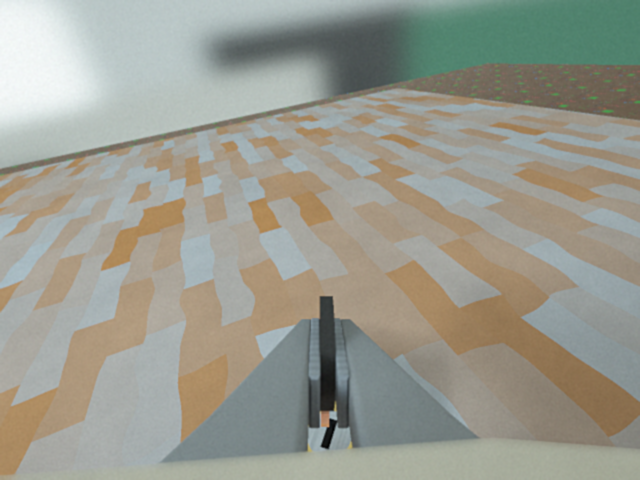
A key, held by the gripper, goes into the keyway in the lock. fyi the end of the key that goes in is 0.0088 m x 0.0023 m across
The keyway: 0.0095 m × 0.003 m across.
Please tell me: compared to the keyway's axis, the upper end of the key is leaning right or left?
right

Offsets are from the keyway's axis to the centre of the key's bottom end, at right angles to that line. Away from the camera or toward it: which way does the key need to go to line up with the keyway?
away

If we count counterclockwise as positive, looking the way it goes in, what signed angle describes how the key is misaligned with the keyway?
21°

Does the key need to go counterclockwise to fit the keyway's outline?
No

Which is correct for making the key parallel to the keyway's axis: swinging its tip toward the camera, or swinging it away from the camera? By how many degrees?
5 deg toward

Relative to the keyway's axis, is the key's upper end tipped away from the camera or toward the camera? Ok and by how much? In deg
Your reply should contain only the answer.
5 deg toward

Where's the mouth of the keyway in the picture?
(329, 433)

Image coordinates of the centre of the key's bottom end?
(324, 419)

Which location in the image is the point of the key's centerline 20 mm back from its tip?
(325, 384)

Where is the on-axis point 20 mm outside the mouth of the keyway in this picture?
(320, 398)

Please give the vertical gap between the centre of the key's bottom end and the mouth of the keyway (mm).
10.0

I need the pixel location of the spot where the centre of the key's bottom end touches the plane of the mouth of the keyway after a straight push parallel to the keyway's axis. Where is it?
(328, 436)
